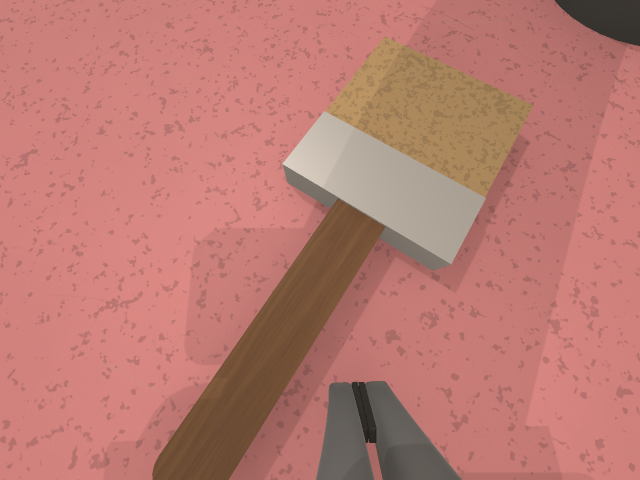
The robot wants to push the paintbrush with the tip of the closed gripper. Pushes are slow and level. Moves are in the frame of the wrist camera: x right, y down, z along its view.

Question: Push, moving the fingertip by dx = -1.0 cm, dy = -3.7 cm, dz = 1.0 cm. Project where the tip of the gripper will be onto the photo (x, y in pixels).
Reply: (324, 260)

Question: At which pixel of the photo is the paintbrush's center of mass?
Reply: (371, 198)

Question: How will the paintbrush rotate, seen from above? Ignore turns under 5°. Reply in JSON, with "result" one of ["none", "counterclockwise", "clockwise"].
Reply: {"result": "clockwise"}

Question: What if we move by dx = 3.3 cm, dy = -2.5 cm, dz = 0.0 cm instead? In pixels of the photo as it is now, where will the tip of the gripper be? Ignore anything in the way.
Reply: (468, 304)
